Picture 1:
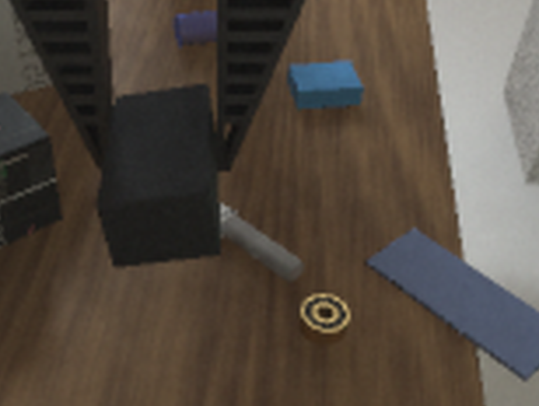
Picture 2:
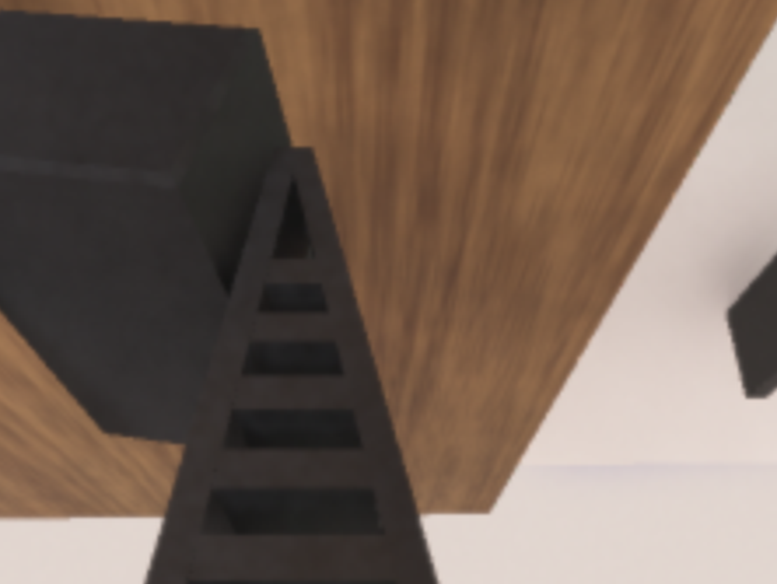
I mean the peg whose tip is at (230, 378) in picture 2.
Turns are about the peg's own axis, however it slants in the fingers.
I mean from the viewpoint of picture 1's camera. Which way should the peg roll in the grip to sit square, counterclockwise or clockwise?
Clockwise
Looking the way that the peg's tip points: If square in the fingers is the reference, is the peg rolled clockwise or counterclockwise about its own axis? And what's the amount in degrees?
Clockwise, 8.2°
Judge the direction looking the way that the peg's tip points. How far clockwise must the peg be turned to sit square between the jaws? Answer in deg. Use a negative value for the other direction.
-8.2
